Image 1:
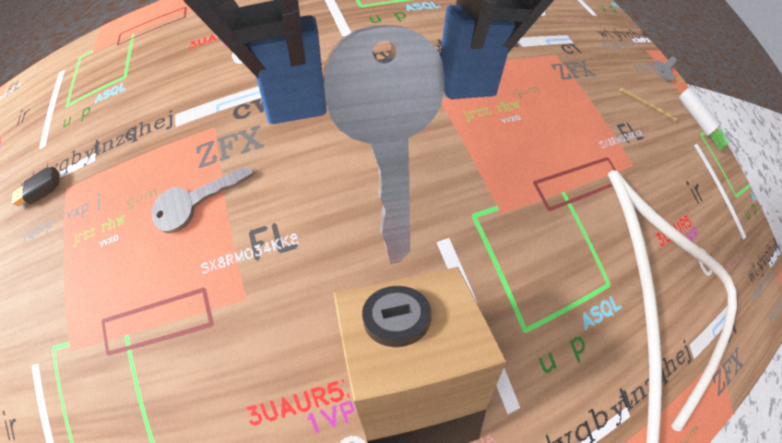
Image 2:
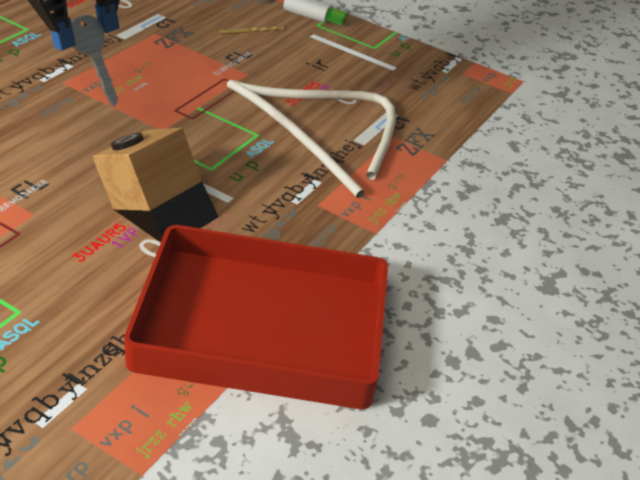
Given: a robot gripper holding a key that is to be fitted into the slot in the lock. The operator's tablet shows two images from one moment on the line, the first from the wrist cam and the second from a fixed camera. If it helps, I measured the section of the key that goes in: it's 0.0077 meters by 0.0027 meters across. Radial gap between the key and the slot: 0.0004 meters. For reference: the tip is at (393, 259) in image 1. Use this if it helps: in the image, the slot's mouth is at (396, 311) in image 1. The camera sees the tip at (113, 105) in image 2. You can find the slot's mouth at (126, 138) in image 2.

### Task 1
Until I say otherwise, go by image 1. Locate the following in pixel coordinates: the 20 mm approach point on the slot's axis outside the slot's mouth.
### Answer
(393, 261)

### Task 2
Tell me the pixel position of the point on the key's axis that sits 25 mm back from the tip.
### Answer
(388, 170)

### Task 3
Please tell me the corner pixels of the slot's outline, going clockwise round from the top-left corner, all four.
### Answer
(380, 309), (409, 303), (412, 312), (383, 319)

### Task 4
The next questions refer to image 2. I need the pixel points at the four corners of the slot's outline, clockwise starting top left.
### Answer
(119, 141), (130, 136), (133, 135), (122, 141)

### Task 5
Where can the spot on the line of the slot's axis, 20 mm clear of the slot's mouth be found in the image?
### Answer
(114, 106)

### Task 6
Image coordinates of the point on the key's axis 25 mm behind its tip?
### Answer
(97, 64)

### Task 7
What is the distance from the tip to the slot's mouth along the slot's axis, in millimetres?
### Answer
20.6

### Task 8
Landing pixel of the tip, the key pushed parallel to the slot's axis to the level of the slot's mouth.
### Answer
(126, 138)

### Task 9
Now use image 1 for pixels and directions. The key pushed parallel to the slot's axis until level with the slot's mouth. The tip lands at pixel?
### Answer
(396, 311)

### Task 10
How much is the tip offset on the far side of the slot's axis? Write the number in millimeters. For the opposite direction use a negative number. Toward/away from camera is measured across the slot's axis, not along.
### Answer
-0.1
